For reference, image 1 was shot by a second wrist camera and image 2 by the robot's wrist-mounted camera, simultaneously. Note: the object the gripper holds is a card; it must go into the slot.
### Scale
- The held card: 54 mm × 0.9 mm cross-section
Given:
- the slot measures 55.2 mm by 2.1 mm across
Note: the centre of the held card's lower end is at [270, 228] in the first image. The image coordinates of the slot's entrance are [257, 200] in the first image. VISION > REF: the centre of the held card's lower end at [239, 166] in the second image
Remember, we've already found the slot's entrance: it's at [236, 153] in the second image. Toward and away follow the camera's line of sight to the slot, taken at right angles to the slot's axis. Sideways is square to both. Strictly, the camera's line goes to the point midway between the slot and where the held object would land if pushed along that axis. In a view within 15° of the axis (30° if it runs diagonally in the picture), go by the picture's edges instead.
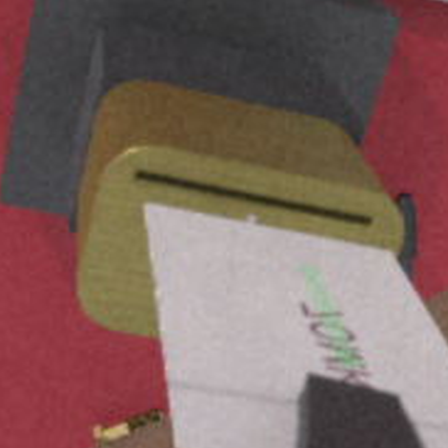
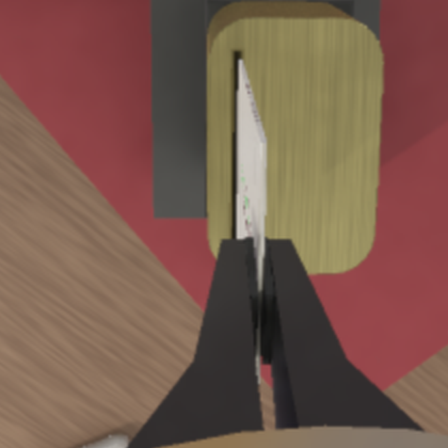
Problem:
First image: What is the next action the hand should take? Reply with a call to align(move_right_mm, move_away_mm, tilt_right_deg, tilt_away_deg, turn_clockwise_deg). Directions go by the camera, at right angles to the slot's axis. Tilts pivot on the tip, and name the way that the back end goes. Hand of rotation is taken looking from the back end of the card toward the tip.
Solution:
align(-0.4, -0.4, 0, 0, 0)
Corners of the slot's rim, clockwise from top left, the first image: [138, 171], [372, 219], [370, 227], [136, 180]
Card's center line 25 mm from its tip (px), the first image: [290, 281]
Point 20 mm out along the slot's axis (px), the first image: [271, 236]
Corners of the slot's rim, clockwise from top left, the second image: [233, 51], [241, 51], [239, 249], [231, 249]
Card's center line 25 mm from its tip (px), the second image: [243, 195]
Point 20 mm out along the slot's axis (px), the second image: [239, 173]
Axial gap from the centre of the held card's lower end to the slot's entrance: 16 mm
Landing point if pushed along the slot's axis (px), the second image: [237, 151]
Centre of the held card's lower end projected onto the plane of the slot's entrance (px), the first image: [259, 201]
